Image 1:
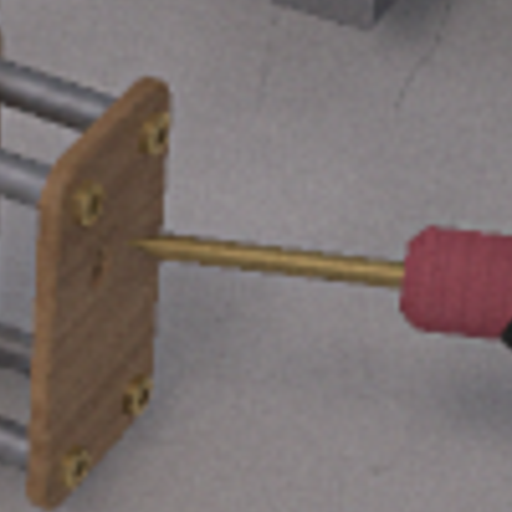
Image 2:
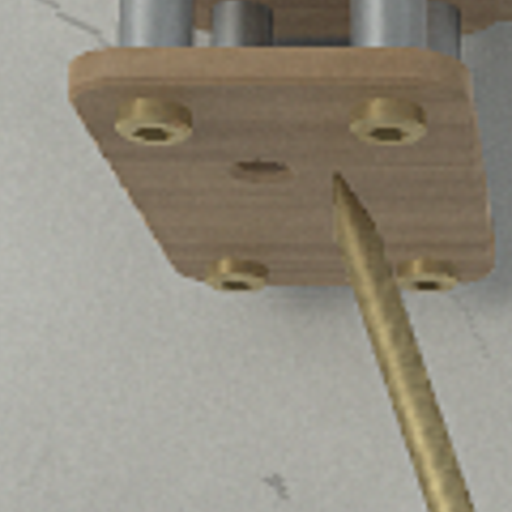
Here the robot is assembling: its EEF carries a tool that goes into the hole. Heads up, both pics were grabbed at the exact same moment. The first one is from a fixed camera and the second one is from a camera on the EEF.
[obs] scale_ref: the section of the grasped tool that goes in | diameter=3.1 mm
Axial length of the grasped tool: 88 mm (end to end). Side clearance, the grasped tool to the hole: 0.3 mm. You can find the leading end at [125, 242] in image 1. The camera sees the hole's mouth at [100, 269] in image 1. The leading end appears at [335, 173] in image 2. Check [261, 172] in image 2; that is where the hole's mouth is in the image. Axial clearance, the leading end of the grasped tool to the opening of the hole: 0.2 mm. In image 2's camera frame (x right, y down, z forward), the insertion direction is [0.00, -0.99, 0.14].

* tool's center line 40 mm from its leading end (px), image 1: [481, 285]
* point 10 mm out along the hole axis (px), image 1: [180, 297]
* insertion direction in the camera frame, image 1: [-0.87, -0.34, 0.36]
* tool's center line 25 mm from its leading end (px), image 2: [446, 497]
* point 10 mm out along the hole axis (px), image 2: [258, 307]
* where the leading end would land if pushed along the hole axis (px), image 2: [335, 170]
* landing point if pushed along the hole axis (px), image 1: [123, 241]
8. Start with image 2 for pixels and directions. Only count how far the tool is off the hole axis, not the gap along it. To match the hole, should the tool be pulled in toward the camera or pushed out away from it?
Pushed out
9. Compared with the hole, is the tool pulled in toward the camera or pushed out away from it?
Pulled in
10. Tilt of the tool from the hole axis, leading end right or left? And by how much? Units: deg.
left, 19 degrees
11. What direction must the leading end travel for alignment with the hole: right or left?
left
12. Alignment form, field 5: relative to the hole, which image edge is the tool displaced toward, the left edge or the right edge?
Right edge
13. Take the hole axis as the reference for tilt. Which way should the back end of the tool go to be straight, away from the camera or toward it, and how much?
Away from the camera, 3 degrees.
